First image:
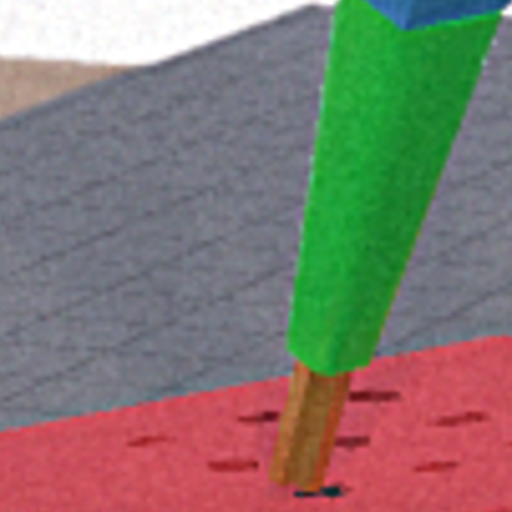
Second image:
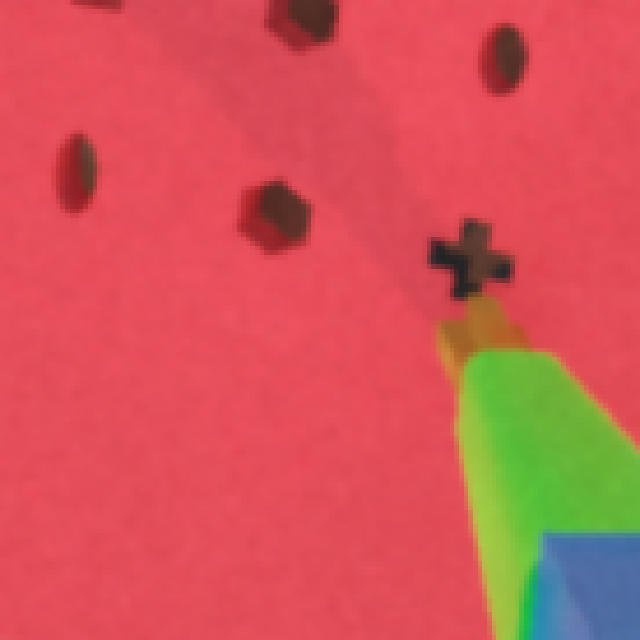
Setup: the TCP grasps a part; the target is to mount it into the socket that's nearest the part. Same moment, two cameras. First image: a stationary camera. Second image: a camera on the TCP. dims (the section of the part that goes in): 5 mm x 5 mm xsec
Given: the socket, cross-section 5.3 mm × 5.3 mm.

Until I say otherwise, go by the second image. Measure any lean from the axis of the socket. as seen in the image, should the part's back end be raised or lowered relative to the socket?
it should be raised.

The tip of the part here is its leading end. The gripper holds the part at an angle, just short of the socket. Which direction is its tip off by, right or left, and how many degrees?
Left, 21.8 degrees

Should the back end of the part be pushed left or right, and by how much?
Left, 21.8°

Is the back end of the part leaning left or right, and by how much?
Right, 21.8°

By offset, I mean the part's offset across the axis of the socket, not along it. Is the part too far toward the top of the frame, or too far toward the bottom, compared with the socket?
Too far toward the bottom

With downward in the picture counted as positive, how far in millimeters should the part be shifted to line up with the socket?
-4.0 mm

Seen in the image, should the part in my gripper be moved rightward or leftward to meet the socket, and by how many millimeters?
Leftward, 0.6 mm
